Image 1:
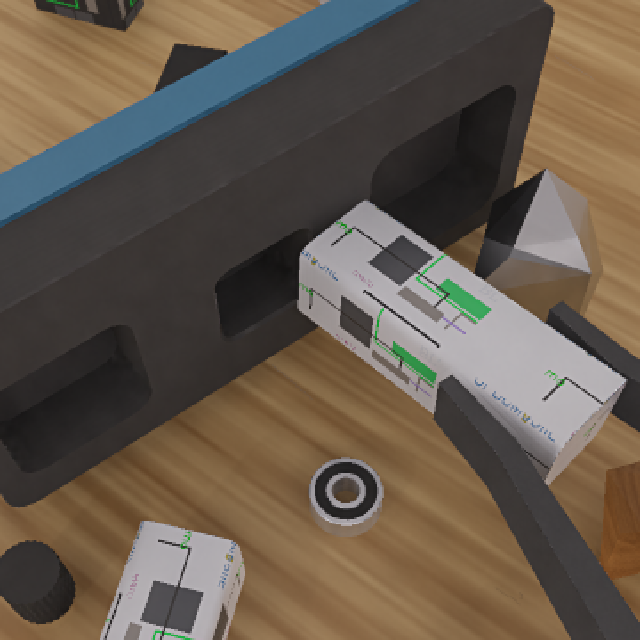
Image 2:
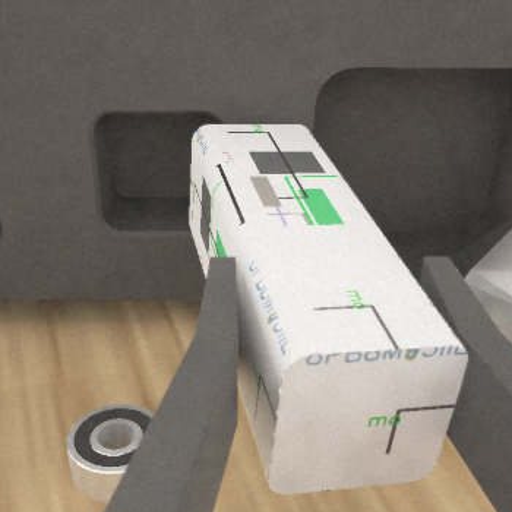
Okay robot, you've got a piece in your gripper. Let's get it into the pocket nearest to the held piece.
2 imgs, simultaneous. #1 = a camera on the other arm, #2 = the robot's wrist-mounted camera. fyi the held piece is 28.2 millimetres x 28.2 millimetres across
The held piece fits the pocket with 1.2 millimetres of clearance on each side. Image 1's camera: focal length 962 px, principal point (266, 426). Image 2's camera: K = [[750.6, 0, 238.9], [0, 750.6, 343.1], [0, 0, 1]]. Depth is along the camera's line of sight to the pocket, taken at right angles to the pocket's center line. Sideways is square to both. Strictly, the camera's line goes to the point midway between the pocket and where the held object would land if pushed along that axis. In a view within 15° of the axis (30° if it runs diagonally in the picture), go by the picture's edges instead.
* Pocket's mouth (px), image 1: (266, 287)
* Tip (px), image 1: (332, 256)
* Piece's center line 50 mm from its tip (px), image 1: (471, 358)
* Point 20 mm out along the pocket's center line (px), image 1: (308, 334)
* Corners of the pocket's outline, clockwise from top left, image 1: (215, 281), (309, 225), (311, 292), (226, 344)
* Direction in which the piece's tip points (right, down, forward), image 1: [-0.71, -0.60, 0.37]
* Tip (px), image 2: (248, 181)
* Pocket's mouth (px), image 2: (160, 177)
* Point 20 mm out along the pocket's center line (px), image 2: (154, 215)
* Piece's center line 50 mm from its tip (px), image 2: (303, 295)
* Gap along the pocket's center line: 2.7 mm
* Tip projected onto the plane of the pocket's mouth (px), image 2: (248, 176)
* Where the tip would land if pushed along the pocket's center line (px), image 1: (327, 250)
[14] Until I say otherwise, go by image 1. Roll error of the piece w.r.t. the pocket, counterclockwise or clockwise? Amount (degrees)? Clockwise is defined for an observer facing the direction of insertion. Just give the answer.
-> Clockwise, 3.8 deg
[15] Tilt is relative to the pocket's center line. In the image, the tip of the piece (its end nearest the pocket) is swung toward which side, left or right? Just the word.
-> left
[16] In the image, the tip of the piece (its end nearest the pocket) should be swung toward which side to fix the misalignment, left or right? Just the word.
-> right
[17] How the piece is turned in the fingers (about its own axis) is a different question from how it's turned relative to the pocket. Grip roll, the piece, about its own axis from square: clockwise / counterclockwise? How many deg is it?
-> Clockwise, 3.5 deg
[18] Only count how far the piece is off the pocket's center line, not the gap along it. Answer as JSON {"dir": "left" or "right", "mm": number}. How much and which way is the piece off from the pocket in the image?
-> {"dir": "right", "mm": 19.6}
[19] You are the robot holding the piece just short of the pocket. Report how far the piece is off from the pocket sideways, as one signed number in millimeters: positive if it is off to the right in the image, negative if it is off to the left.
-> +19.6 mm
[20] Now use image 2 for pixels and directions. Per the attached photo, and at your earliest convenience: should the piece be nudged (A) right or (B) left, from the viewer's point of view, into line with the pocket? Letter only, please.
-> B
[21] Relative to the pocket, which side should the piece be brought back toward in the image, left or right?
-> Left
